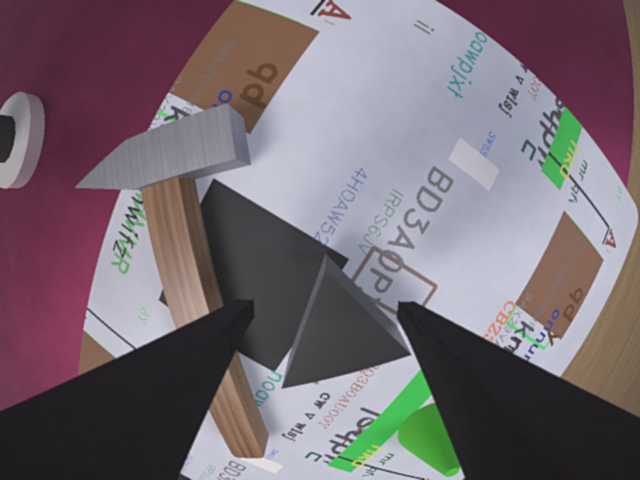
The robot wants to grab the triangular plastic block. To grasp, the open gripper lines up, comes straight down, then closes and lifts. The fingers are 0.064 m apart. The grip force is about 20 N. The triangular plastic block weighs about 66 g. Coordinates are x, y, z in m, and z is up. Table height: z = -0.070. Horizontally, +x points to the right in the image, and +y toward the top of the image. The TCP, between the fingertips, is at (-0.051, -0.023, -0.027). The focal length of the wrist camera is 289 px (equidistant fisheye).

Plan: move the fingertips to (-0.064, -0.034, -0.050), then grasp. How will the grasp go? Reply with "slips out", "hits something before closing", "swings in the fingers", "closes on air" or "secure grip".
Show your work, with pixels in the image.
Open fingertips: (244, 310) and (362, 313)
Their height above the table: 0.020 m
Way in: a finger hits the triangular plastic block at (368, 318).
Answer: hits something before closing
